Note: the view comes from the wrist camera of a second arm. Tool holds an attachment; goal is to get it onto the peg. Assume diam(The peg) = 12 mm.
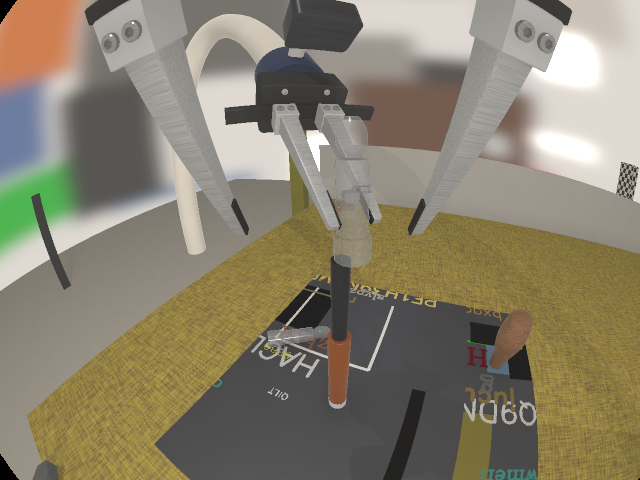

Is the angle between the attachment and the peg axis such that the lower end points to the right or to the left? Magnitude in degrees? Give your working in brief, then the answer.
Lower end at (352, 258)
50 mm back along its center line: (352, 170)
If it were straight, that would be at (354, 171)
The difference has a component of 2.5 px to the left
At about 1.97 px/mm, that's 2.5 / 1.97 = 1.3 mm
Its rear end leans asin(1.3 / 50) = 1° that way, so its lower end points to the right
Answer: right, 1°
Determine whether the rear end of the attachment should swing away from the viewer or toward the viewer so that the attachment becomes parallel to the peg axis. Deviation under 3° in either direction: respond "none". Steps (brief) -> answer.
If it were straight, the attachment would be seen about 61° from end-on
It's seen about 62° from end-on
Its rear end leans 62 - 61 = 1° away from the viewer, so its lower end points toward the viewer
Answer: none
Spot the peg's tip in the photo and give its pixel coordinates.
(340, 259)
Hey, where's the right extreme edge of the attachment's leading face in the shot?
(370, 258)
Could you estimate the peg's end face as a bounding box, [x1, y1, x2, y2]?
[330, 254, 351, 264]
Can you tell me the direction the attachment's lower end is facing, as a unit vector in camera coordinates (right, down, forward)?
[0.04, 0.92, 0.39]
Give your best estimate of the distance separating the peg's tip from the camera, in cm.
14.1 cm
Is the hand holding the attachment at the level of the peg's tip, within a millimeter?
yes
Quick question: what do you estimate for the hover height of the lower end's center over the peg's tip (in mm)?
0.5 mm
